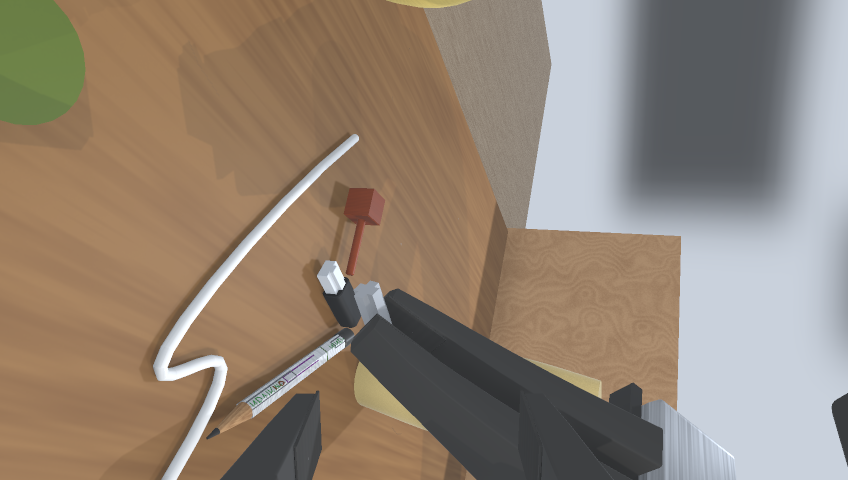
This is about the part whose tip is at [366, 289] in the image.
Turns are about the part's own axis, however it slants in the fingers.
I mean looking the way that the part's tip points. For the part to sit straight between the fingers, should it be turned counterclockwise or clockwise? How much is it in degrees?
15.2° clockwise

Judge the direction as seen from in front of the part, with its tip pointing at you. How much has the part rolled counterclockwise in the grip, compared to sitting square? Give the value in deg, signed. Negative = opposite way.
-15.2

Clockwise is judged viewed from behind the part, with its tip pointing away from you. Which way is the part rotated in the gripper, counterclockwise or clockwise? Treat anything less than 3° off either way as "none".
counterclockwise

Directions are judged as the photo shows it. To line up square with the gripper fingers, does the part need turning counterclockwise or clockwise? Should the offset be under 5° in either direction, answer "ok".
counterclockwise
